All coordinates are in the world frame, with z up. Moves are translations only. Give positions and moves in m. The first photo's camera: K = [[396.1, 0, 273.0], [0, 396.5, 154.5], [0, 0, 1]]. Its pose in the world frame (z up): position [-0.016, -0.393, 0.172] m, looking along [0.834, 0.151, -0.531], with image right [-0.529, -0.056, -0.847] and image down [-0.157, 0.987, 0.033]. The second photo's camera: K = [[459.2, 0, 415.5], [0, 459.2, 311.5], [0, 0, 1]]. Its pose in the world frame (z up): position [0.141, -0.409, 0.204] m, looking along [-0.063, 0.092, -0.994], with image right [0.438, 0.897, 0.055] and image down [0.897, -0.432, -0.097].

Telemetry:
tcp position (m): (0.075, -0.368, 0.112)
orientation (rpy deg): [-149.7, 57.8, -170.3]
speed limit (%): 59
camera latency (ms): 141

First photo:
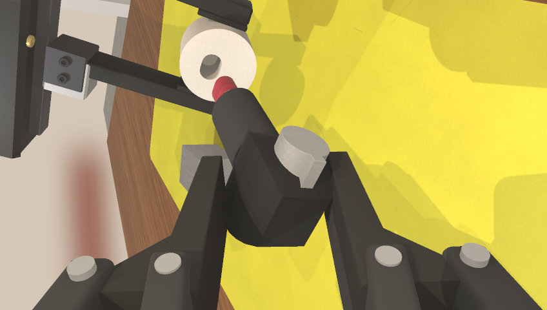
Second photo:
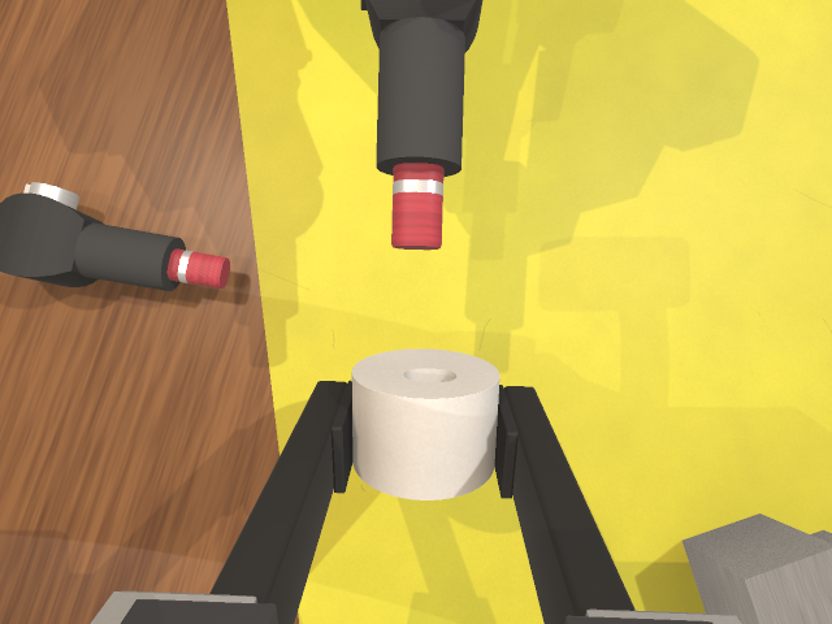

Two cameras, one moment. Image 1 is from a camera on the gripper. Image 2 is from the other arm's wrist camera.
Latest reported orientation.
[-149.7, 57.8, -170.3]
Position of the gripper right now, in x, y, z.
(0.075, -0.368, 0.112)
